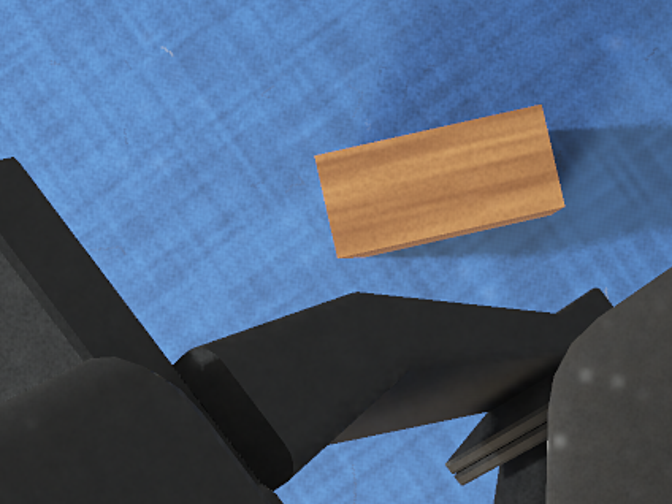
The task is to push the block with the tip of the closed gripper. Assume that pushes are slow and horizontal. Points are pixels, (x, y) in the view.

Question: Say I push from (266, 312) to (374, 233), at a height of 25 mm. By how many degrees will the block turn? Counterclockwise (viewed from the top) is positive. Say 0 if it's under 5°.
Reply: 0
